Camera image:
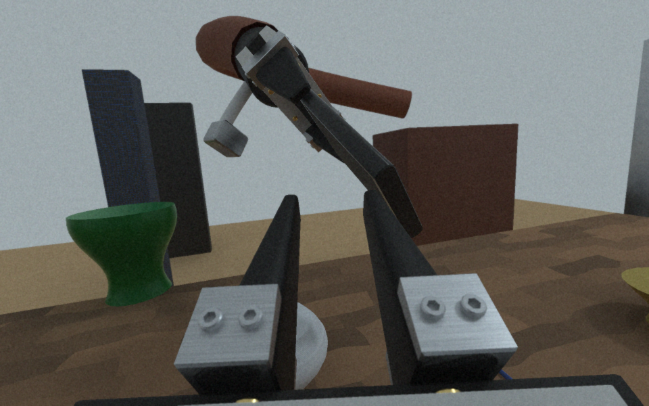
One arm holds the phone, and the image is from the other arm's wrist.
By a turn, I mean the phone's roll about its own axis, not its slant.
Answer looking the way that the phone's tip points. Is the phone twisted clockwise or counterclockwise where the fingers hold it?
counterclockwise

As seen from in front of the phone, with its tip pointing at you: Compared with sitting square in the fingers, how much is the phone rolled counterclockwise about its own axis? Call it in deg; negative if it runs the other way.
-4.8

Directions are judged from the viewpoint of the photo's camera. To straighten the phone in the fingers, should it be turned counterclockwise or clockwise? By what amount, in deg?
counterclockwise, 4.8°
